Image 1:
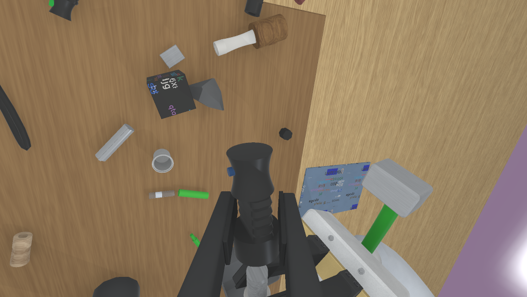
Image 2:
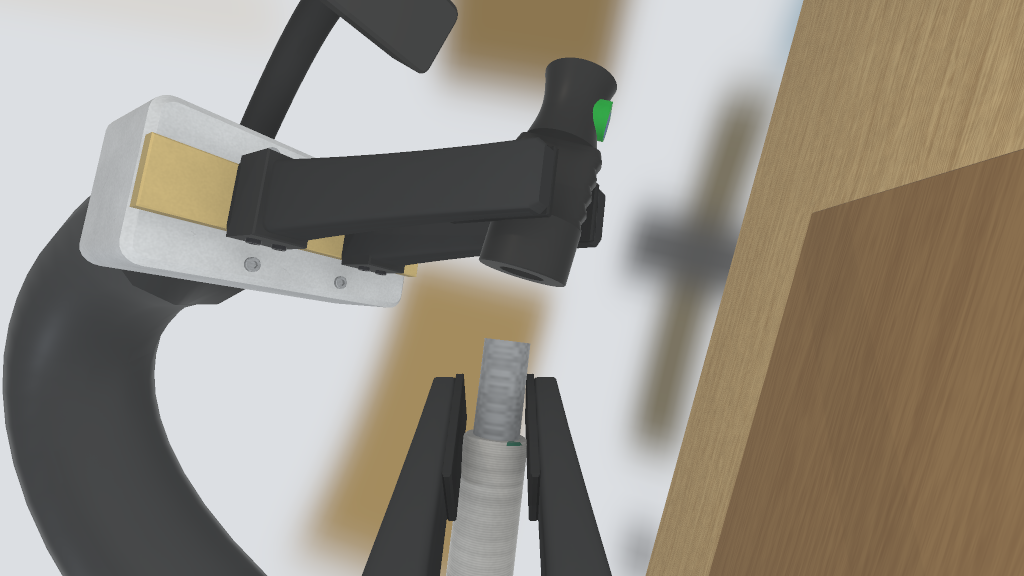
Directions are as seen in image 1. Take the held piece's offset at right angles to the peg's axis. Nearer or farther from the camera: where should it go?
nearer
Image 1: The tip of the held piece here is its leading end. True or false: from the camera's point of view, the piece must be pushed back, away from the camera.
False
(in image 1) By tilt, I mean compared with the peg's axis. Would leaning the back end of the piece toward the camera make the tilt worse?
No
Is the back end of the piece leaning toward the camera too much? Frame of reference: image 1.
No
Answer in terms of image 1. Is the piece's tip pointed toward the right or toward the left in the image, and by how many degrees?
Toward the right, 3°
